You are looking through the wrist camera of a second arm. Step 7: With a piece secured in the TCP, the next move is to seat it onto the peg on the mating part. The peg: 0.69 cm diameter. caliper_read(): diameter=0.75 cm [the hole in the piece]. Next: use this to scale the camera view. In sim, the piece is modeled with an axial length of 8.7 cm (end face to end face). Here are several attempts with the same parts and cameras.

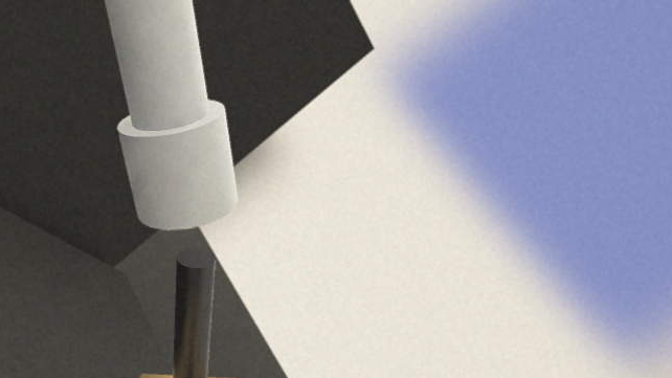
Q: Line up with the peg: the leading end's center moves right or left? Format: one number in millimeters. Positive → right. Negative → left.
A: 2
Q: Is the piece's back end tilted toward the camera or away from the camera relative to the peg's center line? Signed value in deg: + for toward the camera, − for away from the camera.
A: -2
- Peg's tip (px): x=196, y=258

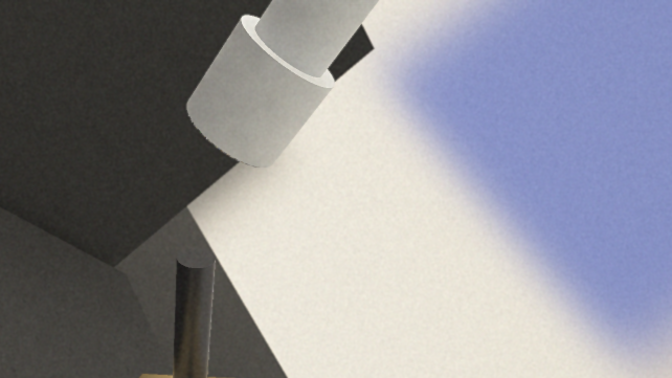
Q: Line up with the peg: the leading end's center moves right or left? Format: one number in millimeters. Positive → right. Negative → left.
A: -5
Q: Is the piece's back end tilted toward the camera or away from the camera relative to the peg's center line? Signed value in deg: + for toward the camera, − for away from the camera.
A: 5
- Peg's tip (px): x=196, y=258

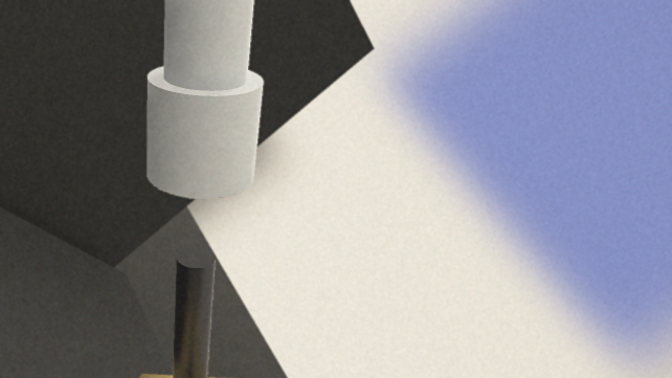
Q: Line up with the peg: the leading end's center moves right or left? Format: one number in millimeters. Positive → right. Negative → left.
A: 0
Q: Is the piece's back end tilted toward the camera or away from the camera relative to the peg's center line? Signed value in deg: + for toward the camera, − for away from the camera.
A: 0
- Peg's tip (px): x=196, y=258

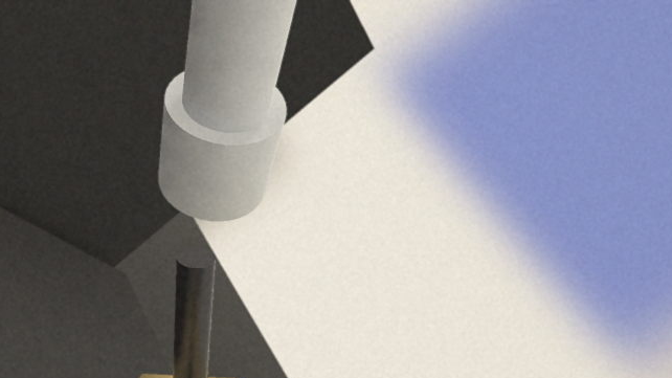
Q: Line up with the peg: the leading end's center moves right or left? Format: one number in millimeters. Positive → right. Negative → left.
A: -2
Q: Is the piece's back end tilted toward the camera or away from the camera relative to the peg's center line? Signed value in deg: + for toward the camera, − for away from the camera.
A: 21
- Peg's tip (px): x=196, y=258

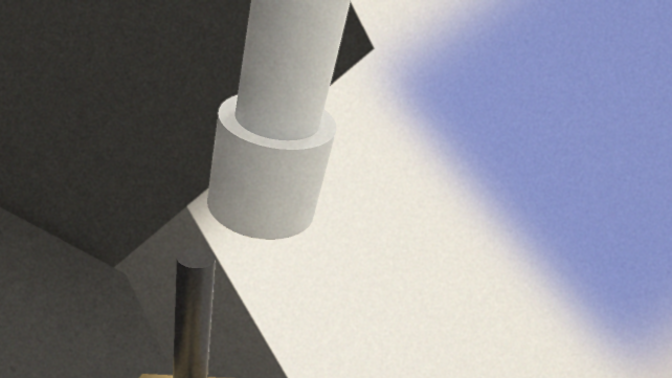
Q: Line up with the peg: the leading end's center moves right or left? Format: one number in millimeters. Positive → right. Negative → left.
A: -10
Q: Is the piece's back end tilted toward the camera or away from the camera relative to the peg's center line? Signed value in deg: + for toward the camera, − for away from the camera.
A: 9
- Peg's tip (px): x=196, y=258

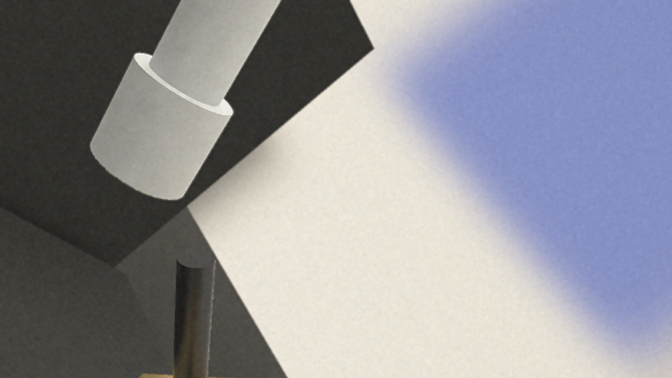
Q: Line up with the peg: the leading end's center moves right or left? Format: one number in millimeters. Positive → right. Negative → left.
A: 10
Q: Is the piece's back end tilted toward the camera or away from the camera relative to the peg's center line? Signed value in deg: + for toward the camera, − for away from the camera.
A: -2
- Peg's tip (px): x=196, y=258

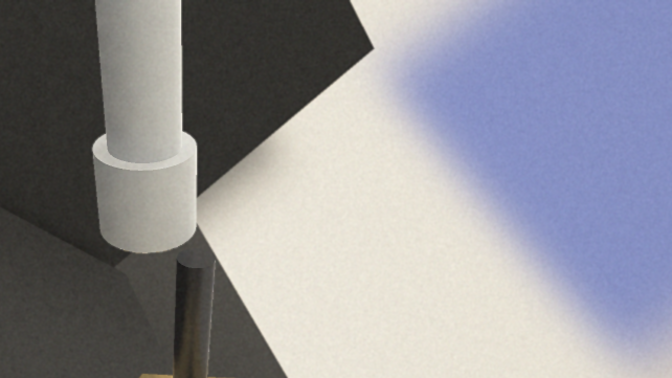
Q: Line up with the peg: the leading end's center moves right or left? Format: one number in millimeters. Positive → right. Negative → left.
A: 9
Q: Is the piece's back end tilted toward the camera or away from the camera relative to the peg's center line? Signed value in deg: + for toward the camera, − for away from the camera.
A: 4
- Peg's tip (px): x=196, y=258

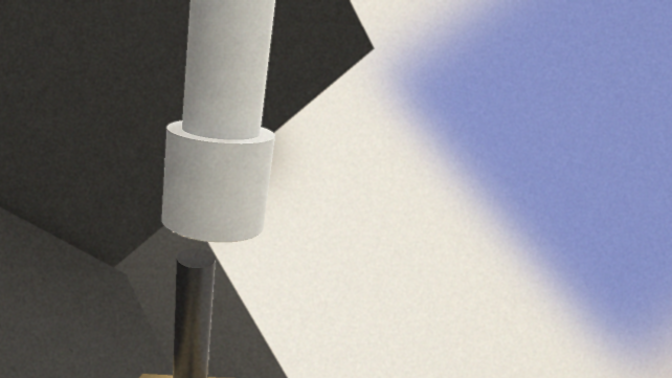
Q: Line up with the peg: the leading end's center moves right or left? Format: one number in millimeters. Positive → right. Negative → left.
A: -3
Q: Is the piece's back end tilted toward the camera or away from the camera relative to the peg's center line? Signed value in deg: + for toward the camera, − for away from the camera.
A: -8
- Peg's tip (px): x=196, y=258
